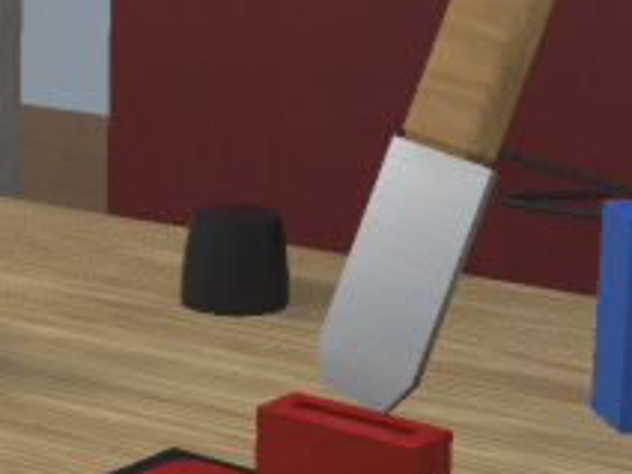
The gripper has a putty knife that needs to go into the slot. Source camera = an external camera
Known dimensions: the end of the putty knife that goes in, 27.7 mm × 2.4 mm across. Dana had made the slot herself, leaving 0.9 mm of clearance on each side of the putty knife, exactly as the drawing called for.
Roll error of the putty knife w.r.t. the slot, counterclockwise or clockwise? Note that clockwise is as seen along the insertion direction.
Clockwise
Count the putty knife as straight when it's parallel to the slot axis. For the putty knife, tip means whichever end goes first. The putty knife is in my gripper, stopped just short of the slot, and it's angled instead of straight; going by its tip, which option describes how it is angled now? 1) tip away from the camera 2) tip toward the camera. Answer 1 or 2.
2
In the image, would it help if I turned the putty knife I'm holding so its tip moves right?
Yes
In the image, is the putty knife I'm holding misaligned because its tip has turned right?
No
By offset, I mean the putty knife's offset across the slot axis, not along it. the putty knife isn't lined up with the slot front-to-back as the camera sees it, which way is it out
back, away from the camera
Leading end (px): x=353, y=399
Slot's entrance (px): x=353, y=417
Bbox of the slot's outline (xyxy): [289, 400, 419, 435]
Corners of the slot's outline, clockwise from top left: x=289, y=404, x=300, y=400, x=419, y=430, x=408, y=435
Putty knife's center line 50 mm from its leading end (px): x=436, y=175
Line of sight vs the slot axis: 72°
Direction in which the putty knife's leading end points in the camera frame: [-0.35, 0.94, 0.02]
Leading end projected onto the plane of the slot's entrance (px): x=353, y=407
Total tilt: 21°
